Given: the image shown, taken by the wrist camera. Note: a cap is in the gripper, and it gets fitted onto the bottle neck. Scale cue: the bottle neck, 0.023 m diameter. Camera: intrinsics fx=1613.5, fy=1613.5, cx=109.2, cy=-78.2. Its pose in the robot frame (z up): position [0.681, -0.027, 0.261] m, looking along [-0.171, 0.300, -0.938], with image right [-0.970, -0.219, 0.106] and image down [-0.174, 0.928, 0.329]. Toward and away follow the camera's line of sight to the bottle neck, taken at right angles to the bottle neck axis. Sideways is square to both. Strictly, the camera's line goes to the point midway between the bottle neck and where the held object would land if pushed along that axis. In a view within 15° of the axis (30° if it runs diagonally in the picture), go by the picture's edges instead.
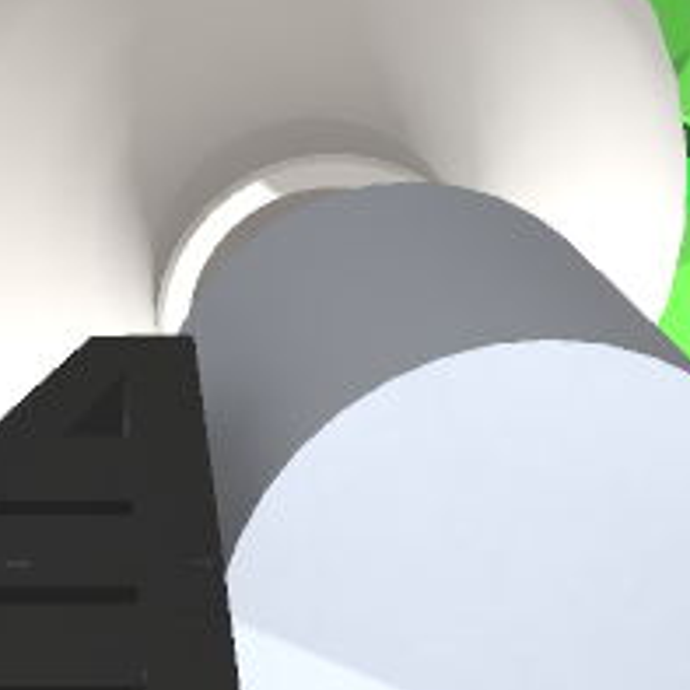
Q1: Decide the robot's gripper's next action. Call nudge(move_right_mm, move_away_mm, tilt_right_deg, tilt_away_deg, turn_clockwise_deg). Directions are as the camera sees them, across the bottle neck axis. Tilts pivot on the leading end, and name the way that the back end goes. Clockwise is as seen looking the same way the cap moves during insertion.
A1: nudge(-1.7, -1.3, -3, -4, 0)
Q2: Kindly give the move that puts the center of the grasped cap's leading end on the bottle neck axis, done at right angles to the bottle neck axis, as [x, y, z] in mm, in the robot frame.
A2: [2.1, -0.1, -0.3]
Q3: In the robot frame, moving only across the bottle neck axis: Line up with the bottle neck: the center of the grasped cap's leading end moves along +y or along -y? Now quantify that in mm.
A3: -y, 0.1 mm
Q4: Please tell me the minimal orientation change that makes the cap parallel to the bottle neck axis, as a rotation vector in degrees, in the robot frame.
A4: [2, 5, 1]
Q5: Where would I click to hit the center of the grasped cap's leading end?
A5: (397, 413)
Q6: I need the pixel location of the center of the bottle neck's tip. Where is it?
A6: (332, 328)
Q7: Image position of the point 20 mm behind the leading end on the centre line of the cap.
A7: (511, 614)
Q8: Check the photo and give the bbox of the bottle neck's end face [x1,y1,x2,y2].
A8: [163, 162, 501, 489]
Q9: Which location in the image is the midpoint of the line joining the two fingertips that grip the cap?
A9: (462, 449)
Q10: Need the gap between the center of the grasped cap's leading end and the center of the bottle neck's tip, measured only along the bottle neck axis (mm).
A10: 12.1 mm
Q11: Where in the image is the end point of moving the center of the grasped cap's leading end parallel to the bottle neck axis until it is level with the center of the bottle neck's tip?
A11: (364, 336)
